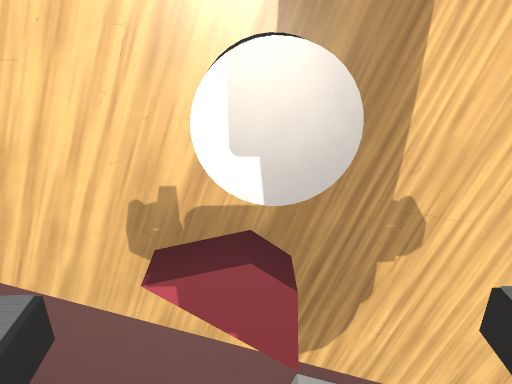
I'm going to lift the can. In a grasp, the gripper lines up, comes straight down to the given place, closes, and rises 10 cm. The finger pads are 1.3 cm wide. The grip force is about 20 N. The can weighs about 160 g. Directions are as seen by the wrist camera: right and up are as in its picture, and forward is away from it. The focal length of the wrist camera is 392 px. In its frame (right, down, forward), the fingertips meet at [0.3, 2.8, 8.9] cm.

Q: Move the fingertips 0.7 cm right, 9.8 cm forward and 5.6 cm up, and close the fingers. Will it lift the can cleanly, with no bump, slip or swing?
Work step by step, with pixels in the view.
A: Open fingertips: [172, 133] and [379, 130]
Their height above the table: 4.1 cm
Way in: clear.
Between the pads: nothing. They close 0.6 cm short of it.
Answer: No
